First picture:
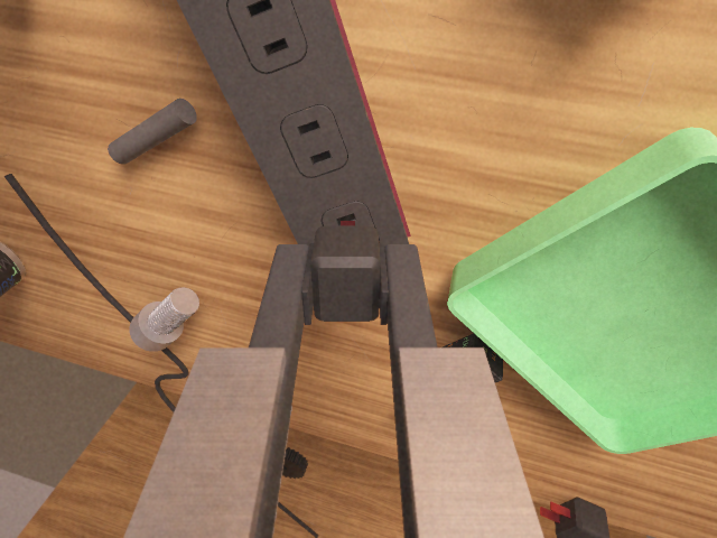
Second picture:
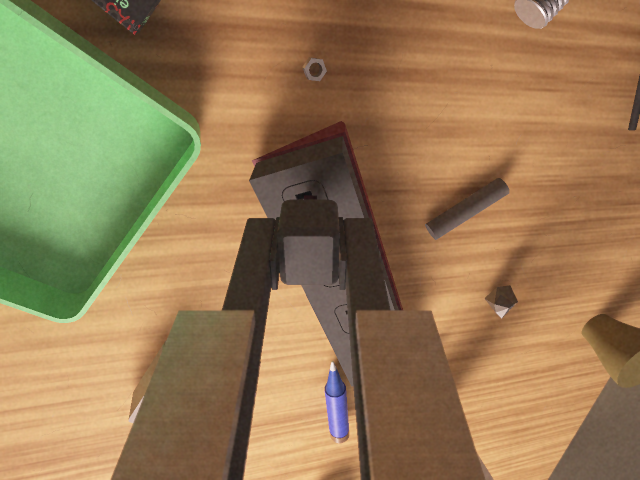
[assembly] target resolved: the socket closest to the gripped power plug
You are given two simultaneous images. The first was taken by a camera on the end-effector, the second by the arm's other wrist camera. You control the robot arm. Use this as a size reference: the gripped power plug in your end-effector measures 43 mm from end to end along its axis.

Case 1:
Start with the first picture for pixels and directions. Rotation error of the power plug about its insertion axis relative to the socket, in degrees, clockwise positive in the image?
+19.0

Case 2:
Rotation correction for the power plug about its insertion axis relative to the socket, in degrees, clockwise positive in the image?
-19.0

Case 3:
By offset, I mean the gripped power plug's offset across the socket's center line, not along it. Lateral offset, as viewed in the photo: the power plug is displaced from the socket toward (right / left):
Left

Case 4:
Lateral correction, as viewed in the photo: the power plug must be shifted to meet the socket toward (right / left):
Right

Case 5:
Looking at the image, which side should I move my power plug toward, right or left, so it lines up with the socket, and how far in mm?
Right, 1.4 mm

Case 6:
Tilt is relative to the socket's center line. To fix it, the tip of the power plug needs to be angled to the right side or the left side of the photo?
It needs to be angled to the left side.

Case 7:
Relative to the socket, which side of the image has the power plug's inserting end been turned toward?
Right
